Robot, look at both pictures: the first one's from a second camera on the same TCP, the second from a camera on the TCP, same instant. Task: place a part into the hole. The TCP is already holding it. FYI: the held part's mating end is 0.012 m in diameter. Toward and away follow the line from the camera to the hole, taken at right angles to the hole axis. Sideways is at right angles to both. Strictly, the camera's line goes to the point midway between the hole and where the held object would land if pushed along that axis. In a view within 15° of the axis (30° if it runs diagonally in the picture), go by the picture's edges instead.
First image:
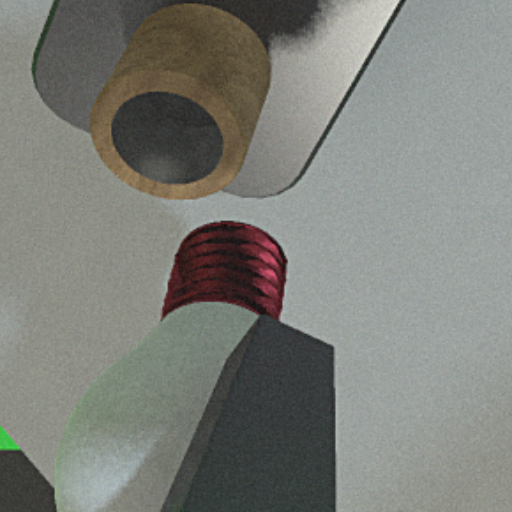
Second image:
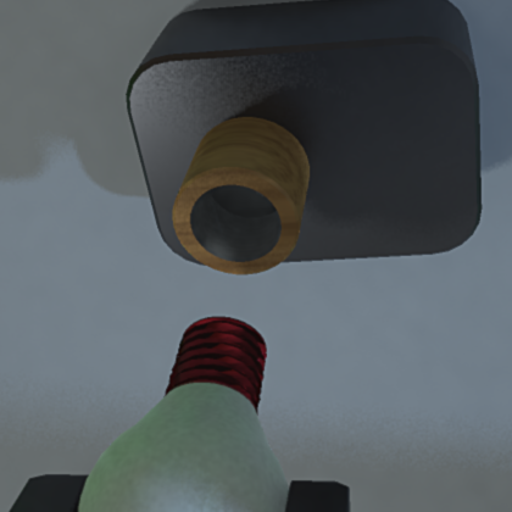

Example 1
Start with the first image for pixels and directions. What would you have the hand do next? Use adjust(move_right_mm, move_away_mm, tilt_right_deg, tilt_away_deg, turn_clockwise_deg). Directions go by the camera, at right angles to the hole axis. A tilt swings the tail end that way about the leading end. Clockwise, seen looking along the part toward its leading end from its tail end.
adjust(-11.2, -2.5, -5, -1, 0)
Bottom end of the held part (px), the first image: [232, 259]
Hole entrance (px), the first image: [167, 139]
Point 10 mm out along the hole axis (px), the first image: [142, 193]
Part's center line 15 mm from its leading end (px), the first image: [212, 369]
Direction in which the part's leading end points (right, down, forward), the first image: [-0.02, -0.57, 0.82]
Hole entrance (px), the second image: [235, 224]
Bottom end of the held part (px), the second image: [224, 345]
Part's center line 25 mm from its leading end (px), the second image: [188, 506]
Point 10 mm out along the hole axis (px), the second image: [223, 265]
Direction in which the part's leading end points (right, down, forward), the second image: [0.03, -0.61, 0.79]
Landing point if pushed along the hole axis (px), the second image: [239, 290]
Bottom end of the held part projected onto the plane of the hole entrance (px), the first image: [254, 188]

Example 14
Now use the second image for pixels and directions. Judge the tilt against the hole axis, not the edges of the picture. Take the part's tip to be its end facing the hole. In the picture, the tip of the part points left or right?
left
